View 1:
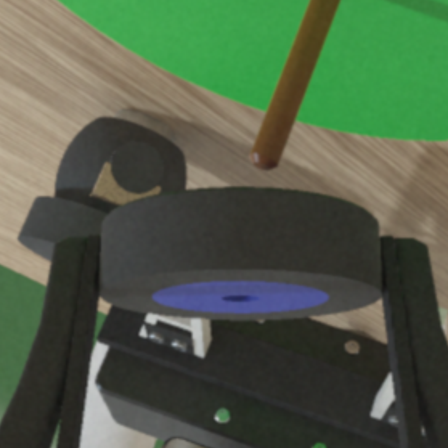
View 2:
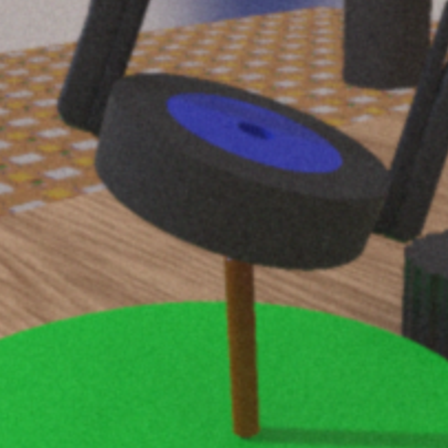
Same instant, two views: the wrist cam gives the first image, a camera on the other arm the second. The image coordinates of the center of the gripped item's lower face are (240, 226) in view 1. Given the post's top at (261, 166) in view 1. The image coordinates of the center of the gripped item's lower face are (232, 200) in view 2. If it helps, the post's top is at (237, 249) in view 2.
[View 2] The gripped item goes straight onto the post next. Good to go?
No. Tilt the gripped item's tail end 20° left and 3° away from the camera, pivoting on its leading end. Move the gripped item 0.5 mm right and 3.5 mm away from the camera. Then guide it straight on.
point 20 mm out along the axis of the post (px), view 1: (220, 274)
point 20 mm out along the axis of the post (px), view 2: (232, 137)
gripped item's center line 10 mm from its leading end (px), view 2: (251, 146)
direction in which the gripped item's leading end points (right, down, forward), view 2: [-0.33, 0.84, 0.43]
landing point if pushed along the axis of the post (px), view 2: (235, 256)
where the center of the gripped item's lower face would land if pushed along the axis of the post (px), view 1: (260, 173)
